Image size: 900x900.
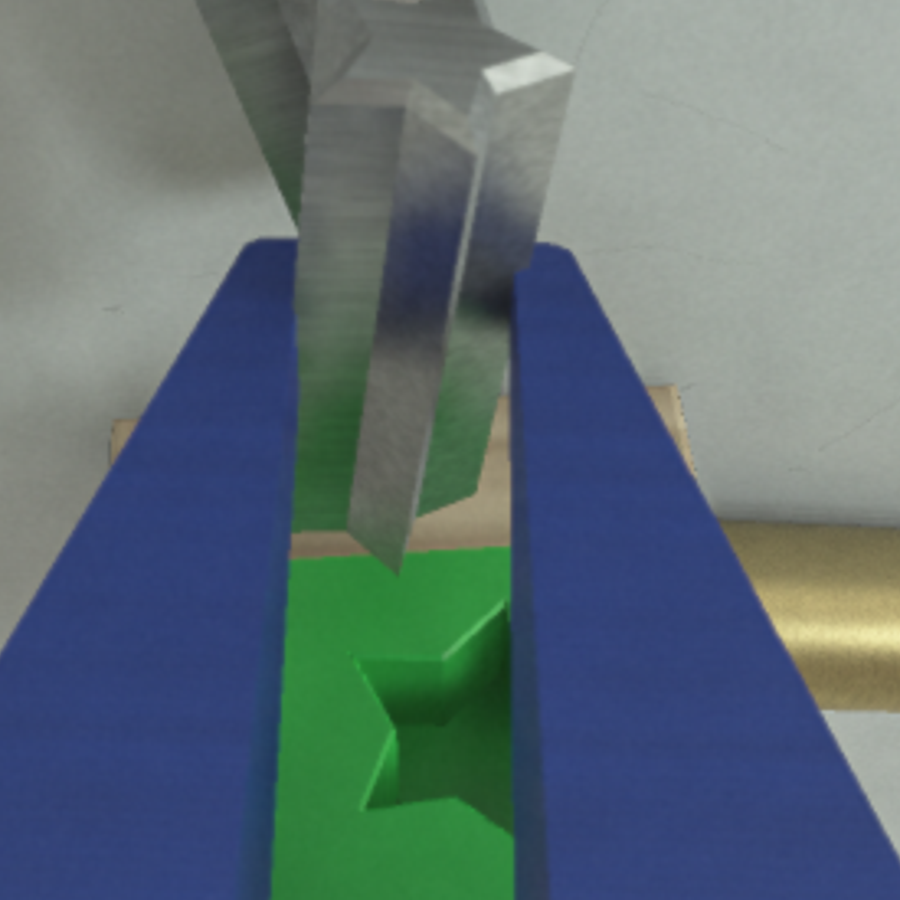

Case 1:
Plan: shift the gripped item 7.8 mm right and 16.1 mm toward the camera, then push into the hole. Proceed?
No. Tilt the gripped item's back end 7° left, pivoting on its tip. Twist it 5° counterclockwise, as seen from its back end. Then make that move, and push it straight in.
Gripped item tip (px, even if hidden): [365, 493]
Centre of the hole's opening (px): [473, 723]
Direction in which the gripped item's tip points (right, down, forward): [-0.08, 0.63, 0.77]
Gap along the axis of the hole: 7.2 mm
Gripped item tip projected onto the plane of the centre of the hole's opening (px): [369, 544]
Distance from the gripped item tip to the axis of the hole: 17.9 mm
